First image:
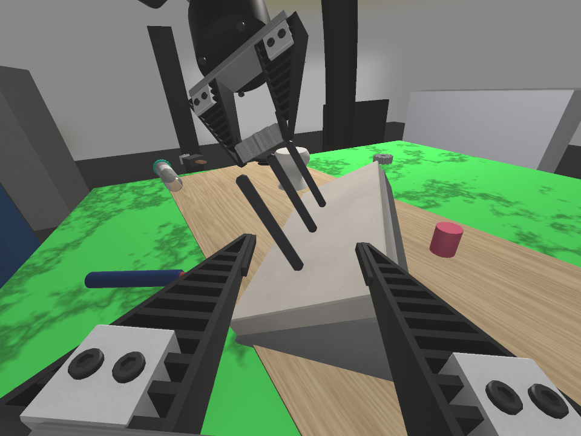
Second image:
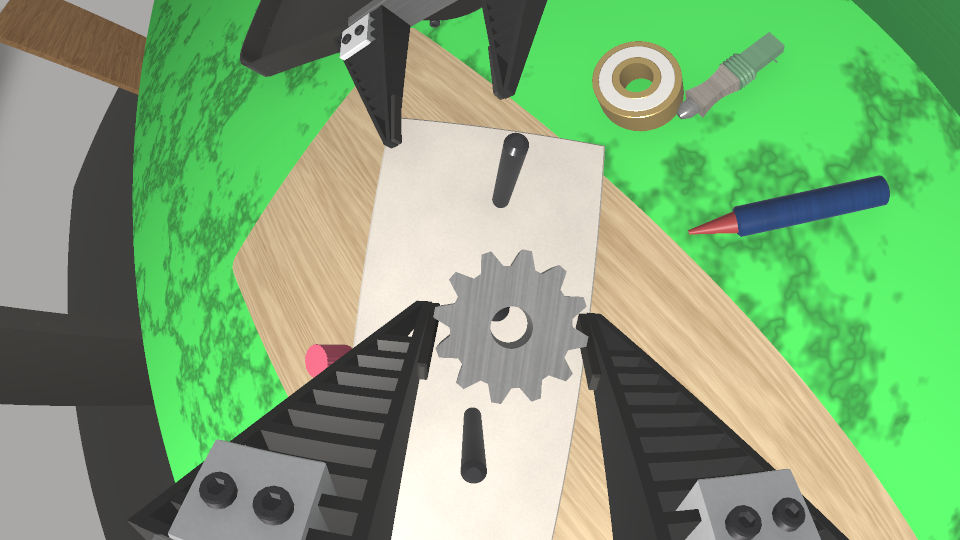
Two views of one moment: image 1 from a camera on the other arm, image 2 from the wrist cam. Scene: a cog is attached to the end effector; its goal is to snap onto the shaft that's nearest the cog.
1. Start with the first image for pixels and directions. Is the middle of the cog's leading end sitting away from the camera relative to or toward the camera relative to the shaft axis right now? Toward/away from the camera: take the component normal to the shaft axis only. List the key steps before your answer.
Leading end at x=264, y=151, shaft at x=269, y=154
Gap along the axis ≈ 3.2 mm
Pushed straight on, it lands at x=267, y=155
Its miss has a component of 0.2 px away from the camera
Scale that way ≈ 0.05 px/mm
Offset = 0.2 / 0.05 = 4.0 mm
Answer: away
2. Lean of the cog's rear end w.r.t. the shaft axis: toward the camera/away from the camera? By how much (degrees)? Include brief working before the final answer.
If it were straight, the cog would be seen about 89° from end-on
It's seen about 91° from end-on
Its rear end leans 91 - 89 = 2° away from the camera, so its leading end points toward the camera
Answer: away, 2 degrees
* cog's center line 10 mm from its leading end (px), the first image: x=256, y=136
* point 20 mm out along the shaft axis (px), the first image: x=251, y=125
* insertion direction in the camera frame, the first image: [0.50, 0.81, 0.30]
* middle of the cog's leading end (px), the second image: x=508, y=323
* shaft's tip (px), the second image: x=496, y=307
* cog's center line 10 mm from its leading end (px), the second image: x=511, y=327
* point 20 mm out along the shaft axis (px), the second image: x=502, y=308
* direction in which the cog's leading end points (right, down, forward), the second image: [0.01, 0.05, 1.00]
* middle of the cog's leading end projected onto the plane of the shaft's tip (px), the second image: x=507, y=323
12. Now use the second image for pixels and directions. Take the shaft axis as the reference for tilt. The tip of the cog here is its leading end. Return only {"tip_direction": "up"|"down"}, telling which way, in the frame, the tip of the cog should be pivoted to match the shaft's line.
{"tip_direction": "down"}
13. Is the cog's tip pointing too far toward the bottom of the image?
No
